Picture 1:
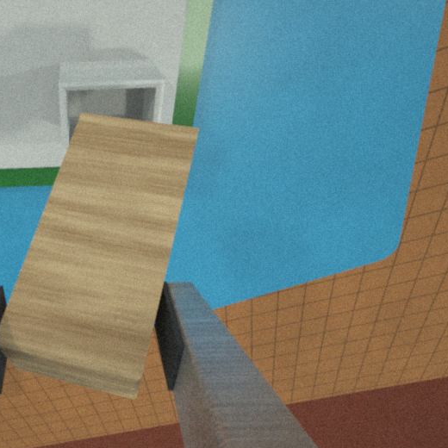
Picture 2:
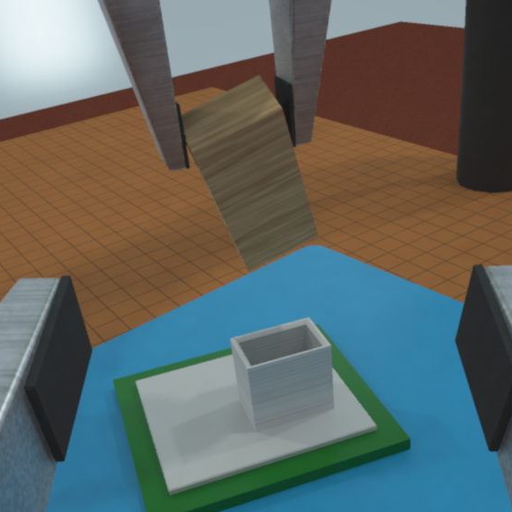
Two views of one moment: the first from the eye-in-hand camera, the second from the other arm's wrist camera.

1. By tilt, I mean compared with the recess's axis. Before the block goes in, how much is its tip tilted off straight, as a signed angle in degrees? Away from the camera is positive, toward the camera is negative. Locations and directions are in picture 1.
-18°
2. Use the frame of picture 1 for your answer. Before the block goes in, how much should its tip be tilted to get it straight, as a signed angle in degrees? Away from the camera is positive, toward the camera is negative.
+18°
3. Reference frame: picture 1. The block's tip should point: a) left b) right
a
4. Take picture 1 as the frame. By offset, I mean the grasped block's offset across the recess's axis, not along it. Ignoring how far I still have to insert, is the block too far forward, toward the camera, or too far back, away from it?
It's too far forward.
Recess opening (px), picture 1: [110, 120]
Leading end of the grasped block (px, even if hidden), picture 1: [137, 147]
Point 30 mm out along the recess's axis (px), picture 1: [116, 145]
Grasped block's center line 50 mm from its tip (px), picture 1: [98, 275]
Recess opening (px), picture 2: [279, 341]
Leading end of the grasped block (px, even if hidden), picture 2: [274, 238]
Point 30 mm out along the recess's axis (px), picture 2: [274, 290]
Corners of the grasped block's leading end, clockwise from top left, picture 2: [234, 240], [298, 208], [316, 236], [250, 270]
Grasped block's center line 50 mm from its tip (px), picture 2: [247, 167]
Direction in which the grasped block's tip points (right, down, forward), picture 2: [0.23, 0.44, 0.87]
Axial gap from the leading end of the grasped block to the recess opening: 53.3 mm
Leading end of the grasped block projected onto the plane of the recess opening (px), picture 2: [283, 332]
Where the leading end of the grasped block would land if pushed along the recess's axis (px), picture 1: [122, 101]
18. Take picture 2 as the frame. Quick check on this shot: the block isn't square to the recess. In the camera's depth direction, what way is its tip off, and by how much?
Away from the camera, 28°
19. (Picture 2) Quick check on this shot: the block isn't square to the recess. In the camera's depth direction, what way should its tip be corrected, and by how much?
Toward the camera, 28°
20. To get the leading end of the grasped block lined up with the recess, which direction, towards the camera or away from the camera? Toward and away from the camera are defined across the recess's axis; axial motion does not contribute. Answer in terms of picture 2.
Towards
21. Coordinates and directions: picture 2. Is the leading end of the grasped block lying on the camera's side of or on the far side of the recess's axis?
Far side
